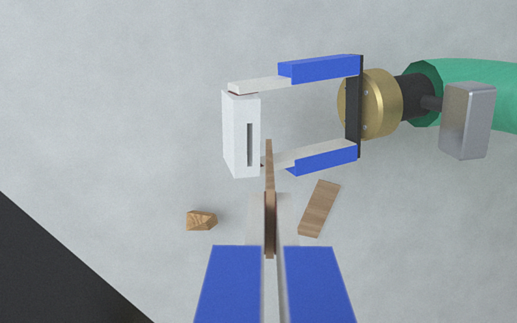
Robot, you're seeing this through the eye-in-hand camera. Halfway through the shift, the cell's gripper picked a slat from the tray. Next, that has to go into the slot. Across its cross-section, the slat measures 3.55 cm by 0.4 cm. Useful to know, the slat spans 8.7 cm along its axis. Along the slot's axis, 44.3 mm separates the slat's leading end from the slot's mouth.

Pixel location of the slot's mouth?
(249, 145)
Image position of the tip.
(268, 163)
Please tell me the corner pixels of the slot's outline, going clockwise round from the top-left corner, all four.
(246, 123), (252, 123), (252, 166), (247, 166)
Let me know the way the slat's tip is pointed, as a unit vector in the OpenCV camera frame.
[0.02, -0.32, 0.95]
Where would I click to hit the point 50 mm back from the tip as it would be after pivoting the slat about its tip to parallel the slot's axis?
(293, 193)
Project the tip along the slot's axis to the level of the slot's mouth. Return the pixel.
(252, 145)
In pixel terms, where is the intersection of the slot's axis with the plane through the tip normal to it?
(264, 163)
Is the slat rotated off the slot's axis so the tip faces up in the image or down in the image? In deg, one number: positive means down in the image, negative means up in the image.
1.3
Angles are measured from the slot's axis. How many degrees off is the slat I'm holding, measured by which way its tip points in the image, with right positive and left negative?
15.5°
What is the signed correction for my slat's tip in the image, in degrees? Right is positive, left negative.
-15.5°
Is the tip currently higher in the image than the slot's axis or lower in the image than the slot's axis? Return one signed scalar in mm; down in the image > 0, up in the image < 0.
0.2
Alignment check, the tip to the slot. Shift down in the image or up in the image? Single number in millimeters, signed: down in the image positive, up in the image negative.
-0.2
